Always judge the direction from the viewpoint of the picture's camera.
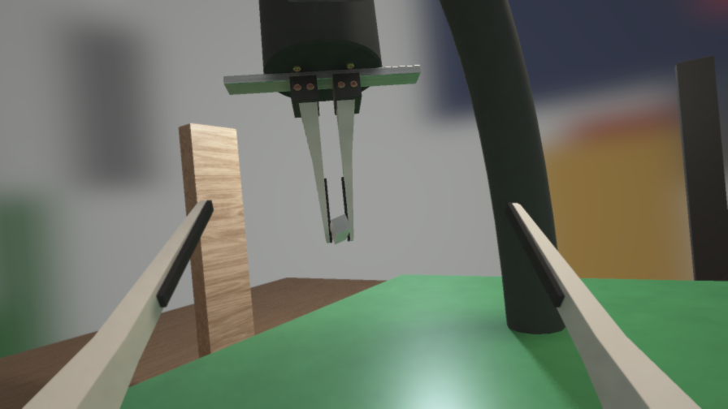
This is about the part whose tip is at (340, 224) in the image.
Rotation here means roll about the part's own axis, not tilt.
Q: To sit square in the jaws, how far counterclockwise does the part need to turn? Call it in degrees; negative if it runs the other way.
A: -18
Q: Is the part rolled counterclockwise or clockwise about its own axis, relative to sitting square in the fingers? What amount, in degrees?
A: 18° counterclockwise
